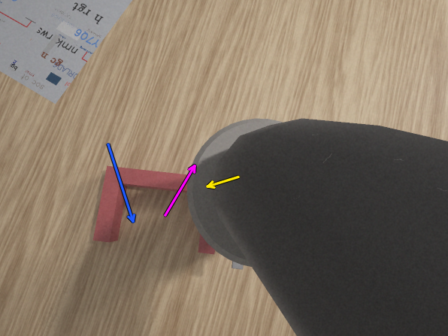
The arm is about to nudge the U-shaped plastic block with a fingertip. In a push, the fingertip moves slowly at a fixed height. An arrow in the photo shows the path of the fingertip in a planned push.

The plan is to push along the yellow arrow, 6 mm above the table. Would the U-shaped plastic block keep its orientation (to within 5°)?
Yes.
